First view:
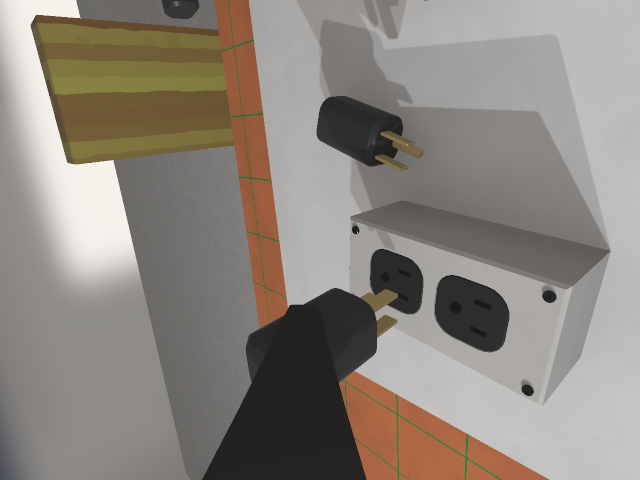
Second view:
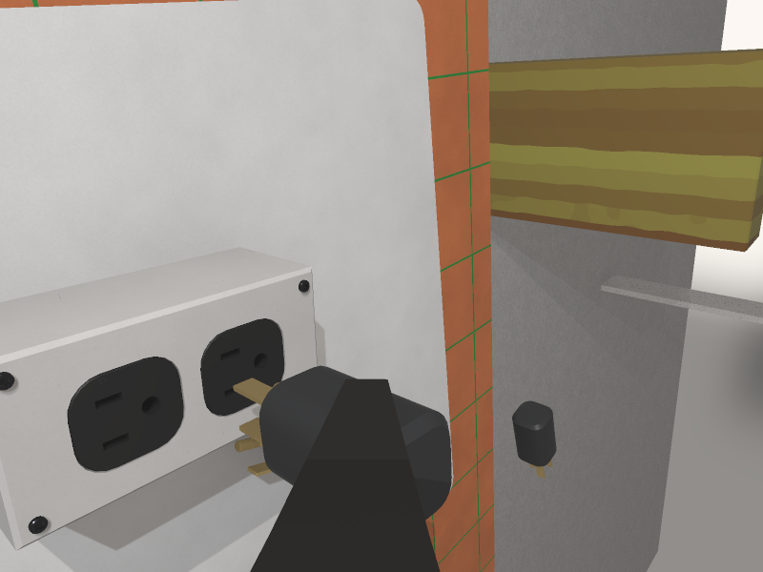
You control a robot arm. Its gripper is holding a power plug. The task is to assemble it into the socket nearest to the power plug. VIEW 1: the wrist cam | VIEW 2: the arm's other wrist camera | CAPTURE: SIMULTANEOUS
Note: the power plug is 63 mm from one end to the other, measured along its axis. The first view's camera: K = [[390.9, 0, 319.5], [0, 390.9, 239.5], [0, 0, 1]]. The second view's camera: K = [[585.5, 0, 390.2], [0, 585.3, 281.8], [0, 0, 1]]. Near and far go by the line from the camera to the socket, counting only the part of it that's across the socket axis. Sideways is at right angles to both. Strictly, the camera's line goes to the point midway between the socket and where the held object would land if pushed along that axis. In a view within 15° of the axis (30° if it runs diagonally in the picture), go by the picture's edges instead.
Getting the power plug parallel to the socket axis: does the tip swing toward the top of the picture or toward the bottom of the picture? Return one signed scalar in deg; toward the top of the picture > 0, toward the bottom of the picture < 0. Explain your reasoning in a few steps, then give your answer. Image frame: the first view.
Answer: Tip at (382,301)
30 mm back along its center line: (334,333)
If it were straight, that would be at (331,328)
The difference has a component of 5.2 px toward the bottom of the picture
At about 2.66 px/mm, that's 5.2 / 2.66 = 2.0 mm
Its tail end leans asin(2.0 / 30) = 4° that way, so its tip points toward the top of the picture
Final answer: -4
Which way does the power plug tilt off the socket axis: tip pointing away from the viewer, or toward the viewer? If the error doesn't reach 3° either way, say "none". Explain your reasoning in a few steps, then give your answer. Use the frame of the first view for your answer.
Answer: If it were straight, the power plug would be seen about 47° from end-on
It's seen about 47° from end-on
Its tail end leans 47 - 47 = 0°
Final answer: none
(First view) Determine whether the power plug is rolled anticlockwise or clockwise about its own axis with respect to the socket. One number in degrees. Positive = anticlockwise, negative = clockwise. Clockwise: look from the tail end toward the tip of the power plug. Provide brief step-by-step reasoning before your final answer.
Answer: Across its tip, its midline runs from (367,295) to (398,308)
Matched to the socket, that would run from (367,294) to (398,308)
So it's rolled about 1° anticlockwise
Final answer: 1
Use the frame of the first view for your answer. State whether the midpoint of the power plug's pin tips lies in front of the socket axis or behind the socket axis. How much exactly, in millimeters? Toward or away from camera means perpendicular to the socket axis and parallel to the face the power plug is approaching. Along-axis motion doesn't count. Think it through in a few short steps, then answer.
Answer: The first view: tip at (382,301), socket at (394,281)
The second view: tip at (260,397), socket at (246,367)
Let g be the gap along the axis, d the offset away from the first view's camera, and s the offset downward in the first view
s ≈ 5.4 mm
In the first view it looks 8.7 mm out along the axis: 0.7 g + 0.71 d - 0.01 s = 8.7
In the second view it looks 5.9 mm across the axis (down is positive): -0.99 d - 0.12 s = 5.9
Solving: g = 19.2 mm, d = -6.6 mm
Final answer: in front, 6.6 mm
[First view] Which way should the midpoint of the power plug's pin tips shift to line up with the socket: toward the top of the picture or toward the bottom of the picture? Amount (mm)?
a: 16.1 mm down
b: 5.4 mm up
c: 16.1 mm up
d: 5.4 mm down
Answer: b
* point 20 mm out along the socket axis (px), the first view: (366,295)
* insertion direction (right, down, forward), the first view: [0.75, -0.25, 0.61]
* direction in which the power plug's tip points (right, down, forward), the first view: [0.71, -0.31, 0.63]
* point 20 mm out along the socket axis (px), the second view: (285,386)
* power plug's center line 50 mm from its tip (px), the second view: (380,459)
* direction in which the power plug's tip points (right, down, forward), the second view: [-0.71, -0.16, 0.68]
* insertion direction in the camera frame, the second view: [-0.75, -0.19, 0.63]
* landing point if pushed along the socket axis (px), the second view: (223,377)
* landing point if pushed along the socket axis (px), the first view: (409,286)
